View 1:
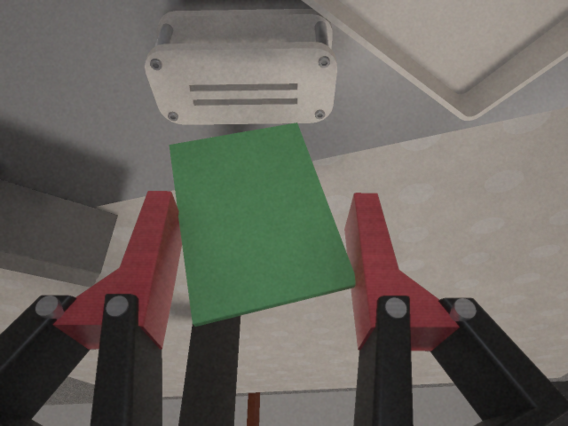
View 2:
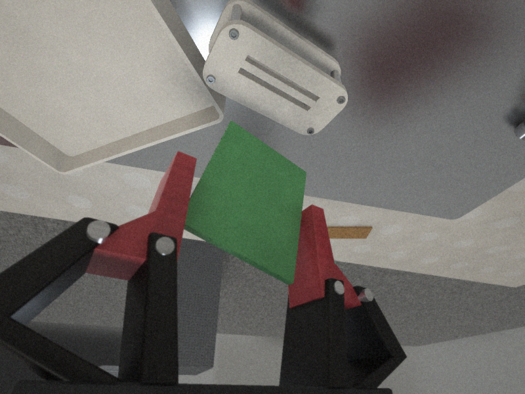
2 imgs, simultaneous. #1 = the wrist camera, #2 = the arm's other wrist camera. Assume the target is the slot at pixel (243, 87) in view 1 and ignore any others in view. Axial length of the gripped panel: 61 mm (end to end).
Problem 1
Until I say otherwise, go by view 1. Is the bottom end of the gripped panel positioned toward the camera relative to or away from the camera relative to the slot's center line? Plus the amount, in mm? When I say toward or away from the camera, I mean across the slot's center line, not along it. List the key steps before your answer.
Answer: View 1: leading end at x=235, y=135, slot at x=243, y=87
View 2: leading end at x=269, y=148, slot at x=276, y=90
Let g be the gap along the axis, d the offset away from view 1's camera, and s the offset to the right in view 1
s ≈ -1.5 mm
In view 1 it looks 15.9 mm out along the axis: 0.61 g + 0.8 d + 0.01 s = 15.9
In view 2 it looks 25.6 mm out along the axis: 0.56 g - 0.57 d - 0.6 s = 25.6
Solving: g = 36.2 mm, d = -7.7 mm
So: Toward, 7.7 mm

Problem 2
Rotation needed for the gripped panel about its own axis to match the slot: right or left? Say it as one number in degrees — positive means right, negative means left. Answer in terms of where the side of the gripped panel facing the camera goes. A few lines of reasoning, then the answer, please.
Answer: Across its leading end, its midline runs from x=169, y=146 to x=297, y=124
Matched to the slot, that would run from x=170, y=148 to x=297, y=123
So it's rolled about 2° right
So: -2

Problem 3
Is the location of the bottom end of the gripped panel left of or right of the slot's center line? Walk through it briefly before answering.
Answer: Leading end at x=235, y=135, slot at x=243, y=87
Gap along the axis ≈ 36.2 mm
Pushed straight in, it lands at x=241, y=71
Its miss has a component of 3.6 px left
Scale that way ≈ 2.5 px/mm
Offset = 3.6 / 2.5 = 1.4 mm
So: Left
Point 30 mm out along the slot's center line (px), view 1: x=238, y=139
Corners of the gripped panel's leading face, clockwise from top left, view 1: x=168, y=144, x=297, y=122, x=296, y=127, x=170, y=149
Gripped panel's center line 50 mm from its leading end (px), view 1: x=268, y=266
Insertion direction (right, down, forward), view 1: [0.00, -0.82, 0.57]
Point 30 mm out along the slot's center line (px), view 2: x=278, y=129
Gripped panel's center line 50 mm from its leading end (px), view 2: x=245, y=229
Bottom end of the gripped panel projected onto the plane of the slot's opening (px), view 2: x=268, y=101

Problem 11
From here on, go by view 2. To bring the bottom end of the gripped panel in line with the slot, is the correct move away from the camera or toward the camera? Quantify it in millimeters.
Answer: Toward, 6.4 mm

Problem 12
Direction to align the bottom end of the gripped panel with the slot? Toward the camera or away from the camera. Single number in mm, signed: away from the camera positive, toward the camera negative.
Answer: -6.4
